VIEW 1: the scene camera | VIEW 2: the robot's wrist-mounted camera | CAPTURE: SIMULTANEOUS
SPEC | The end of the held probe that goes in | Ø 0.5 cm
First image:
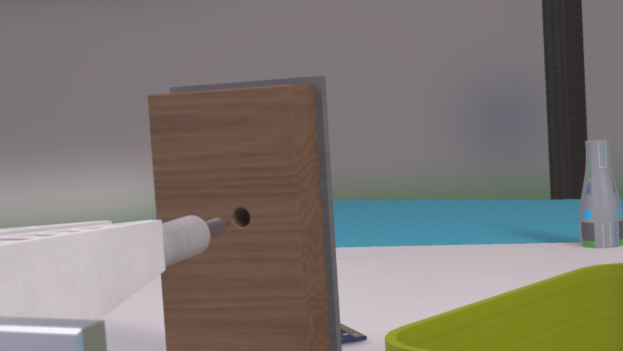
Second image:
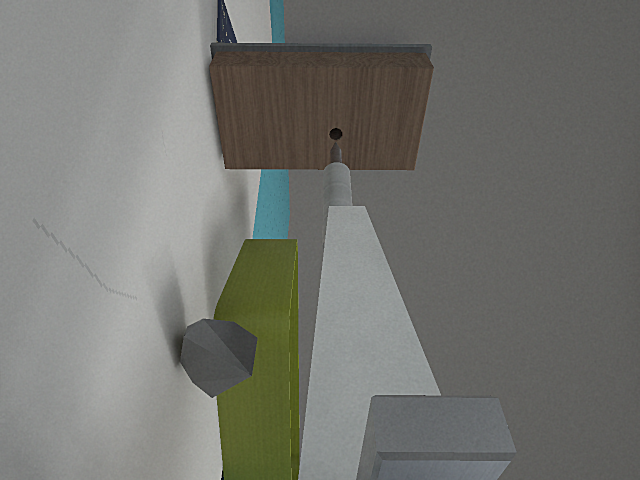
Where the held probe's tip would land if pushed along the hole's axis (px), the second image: [334, 134]
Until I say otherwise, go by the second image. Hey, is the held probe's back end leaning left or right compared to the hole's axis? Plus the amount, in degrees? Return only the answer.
1 degree left
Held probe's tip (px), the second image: [335, 143]
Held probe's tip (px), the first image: [229, 222]
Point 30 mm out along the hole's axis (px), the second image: [338, 168]
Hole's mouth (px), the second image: [335, 134]
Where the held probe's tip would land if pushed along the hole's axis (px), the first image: [241, 218]
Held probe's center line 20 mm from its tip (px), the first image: [199, 232]
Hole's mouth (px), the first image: [241, 217]
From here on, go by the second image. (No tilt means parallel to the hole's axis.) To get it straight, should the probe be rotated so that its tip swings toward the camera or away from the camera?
Away from the camera
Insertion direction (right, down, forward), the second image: [0.00, -0.66, 0.75]
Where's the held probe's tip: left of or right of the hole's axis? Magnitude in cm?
0.04 cm left
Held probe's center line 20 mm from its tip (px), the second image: [336, 167]
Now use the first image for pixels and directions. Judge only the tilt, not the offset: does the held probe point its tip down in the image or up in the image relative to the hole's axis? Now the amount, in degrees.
1 degree up
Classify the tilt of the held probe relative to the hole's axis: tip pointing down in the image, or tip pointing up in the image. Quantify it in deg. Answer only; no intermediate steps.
1 degree up
